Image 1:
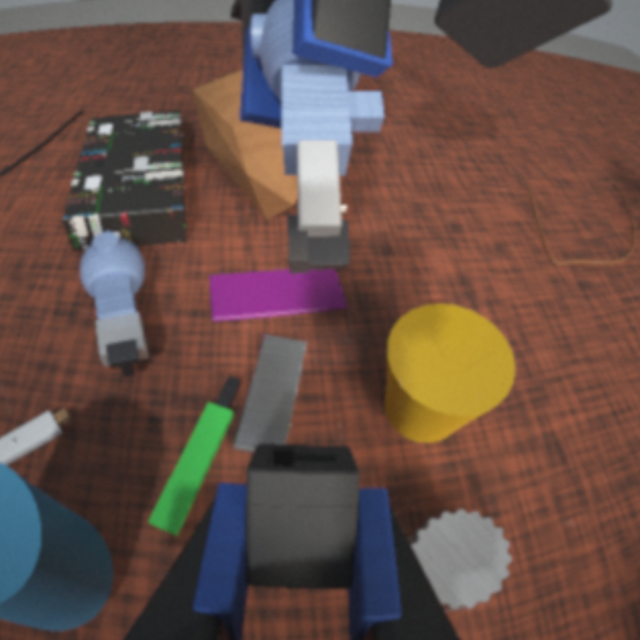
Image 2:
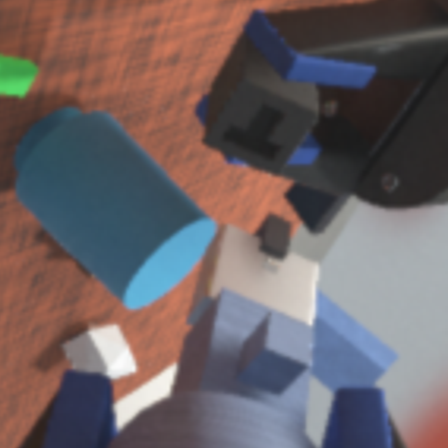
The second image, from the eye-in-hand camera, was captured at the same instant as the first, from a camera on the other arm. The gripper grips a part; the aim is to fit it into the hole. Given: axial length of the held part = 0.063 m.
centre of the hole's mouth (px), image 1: (303, 456)
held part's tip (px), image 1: (318, 267)
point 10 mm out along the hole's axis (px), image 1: (304, 406)
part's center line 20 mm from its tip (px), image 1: (316, 169)
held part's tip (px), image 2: (265, 236)
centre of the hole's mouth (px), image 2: (260, 130)
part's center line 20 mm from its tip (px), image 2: (250, 322)
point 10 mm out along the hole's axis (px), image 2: (260, 157)
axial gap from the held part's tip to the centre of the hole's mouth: 36.2 mm
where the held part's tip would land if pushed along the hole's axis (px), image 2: (264, 123)
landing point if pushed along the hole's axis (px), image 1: (314, 457)
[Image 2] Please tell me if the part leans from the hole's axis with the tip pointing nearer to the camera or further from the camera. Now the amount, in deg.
1° further
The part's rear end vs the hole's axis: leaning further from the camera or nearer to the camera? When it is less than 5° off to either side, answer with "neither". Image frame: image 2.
neither
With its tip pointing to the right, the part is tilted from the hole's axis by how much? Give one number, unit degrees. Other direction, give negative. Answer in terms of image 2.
+6
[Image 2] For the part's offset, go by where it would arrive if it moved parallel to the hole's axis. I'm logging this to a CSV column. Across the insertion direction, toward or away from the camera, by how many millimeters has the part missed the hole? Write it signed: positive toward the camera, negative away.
1.7
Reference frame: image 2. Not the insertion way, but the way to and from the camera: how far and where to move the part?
1.7 mm farther from the camera
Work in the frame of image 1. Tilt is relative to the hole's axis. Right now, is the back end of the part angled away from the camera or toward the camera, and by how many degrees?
Away from the camera, 6 degrees
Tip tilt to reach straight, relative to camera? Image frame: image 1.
6° away from the camera.
